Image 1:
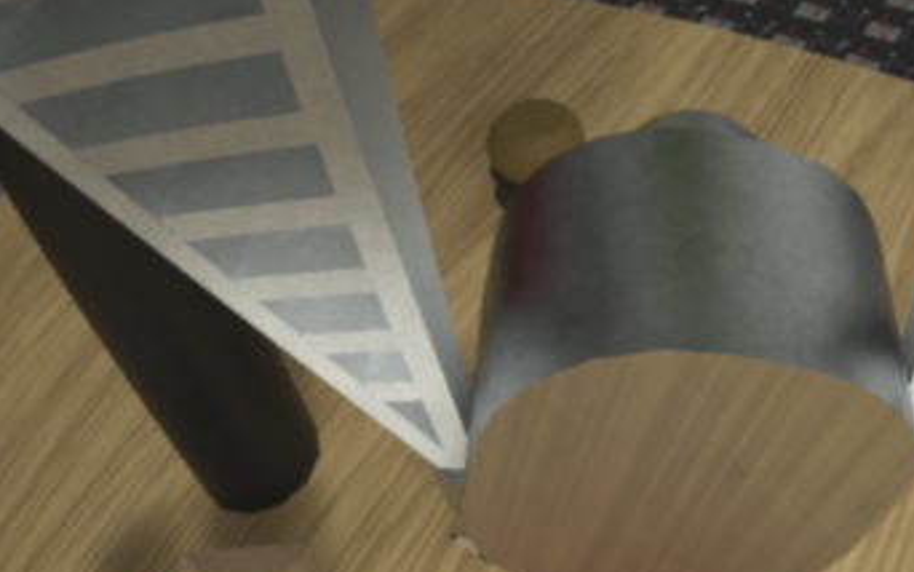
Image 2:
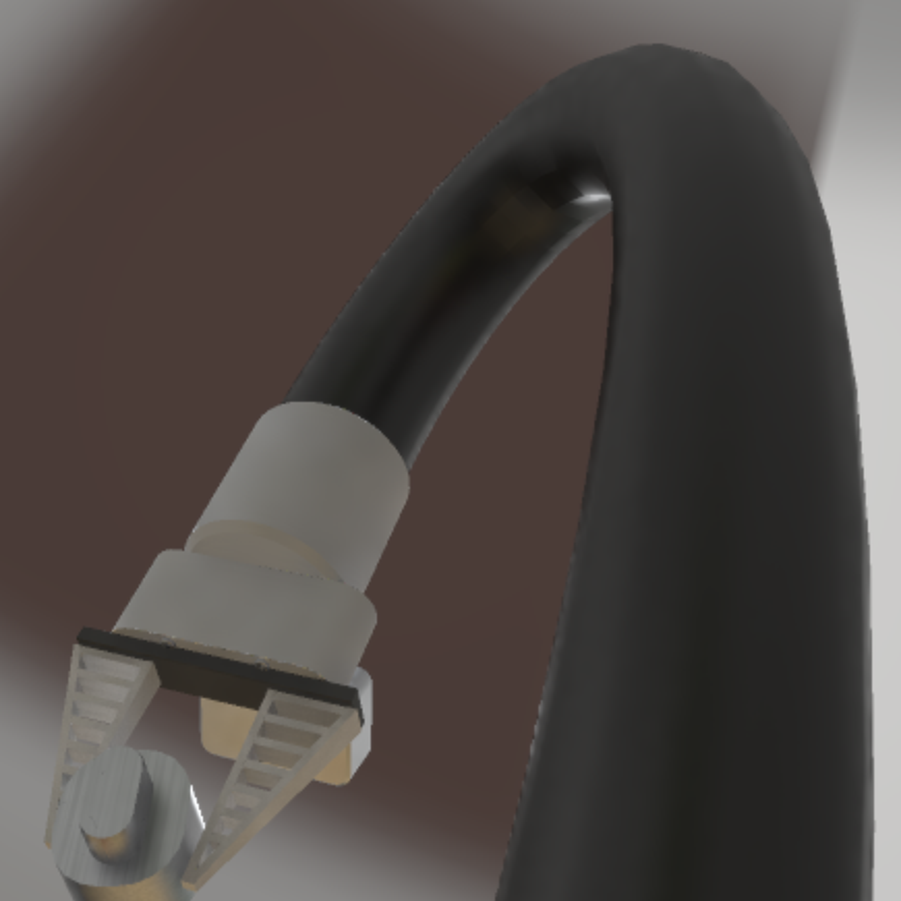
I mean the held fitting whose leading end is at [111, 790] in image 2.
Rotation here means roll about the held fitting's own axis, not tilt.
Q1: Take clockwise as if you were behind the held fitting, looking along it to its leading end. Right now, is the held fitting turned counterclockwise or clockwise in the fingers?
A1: Clockwise
